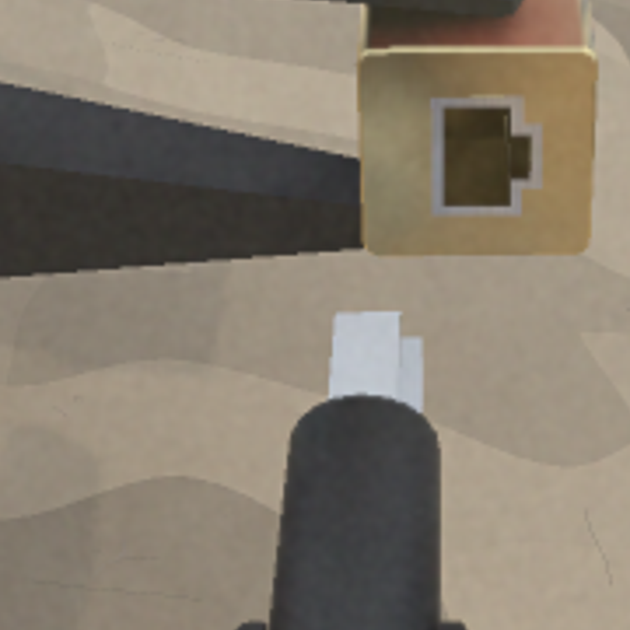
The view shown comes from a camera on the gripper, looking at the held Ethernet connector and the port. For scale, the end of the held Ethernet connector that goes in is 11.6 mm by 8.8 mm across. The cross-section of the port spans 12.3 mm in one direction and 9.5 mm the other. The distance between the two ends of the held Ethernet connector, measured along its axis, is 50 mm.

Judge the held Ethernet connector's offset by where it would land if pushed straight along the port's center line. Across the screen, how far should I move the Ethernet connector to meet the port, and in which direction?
11.0 mm to the right

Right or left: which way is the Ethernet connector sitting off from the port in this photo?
left

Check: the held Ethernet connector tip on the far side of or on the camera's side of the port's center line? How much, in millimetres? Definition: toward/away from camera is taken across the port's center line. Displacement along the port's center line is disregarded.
Far side, 14.7 mm
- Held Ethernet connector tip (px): [369, 356]
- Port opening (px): [476, 157]
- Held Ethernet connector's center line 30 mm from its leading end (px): [358, 554]
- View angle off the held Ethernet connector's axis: 37°
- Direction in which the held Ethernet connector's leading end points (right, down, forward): [0.00, -0.55, 0.83]
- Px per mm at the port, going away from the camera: 8.1
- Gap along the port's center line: 16.3 mm
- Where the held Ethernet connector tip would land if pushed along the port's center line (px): [374, 269]
